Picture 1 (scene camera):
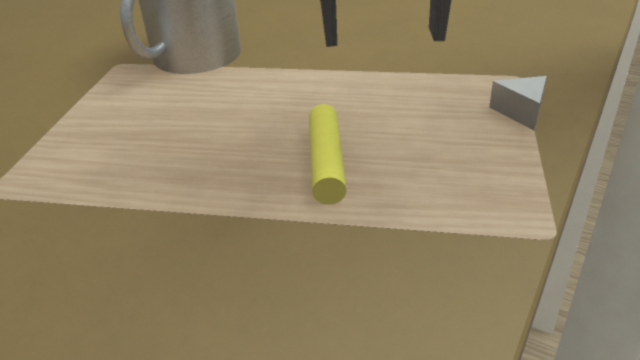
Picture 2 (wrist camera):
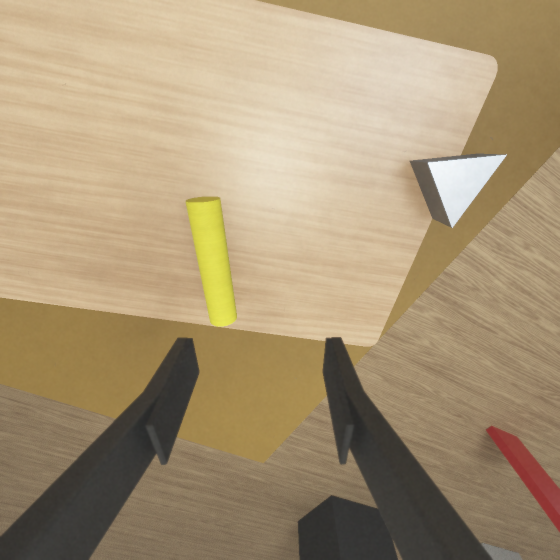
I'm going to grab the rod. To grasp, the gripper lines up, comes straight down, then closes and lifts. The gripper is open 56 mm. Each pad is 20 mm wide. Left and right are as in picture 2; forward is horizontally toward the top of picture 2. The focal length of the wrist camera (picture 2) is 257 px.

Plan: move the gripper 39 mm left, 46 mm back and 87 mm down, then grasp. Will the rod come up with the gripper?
Yes

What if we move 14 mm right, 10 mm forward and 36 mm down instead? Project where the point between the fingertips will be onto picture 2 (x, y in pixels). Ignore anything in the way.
(290, 293)

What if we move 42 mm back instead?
(263, 416)

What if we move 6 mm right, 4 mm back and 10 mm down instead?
(273, 346)

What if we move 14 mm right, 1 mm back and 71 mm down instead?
(288, 281)

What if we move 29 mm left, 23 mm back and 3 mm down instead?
(202, 386)

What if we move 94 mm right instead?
(473, 355)

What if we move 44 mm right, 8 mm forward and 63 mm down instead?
(335, 275)

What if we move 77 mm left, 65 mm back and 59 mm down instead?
(167, 362)
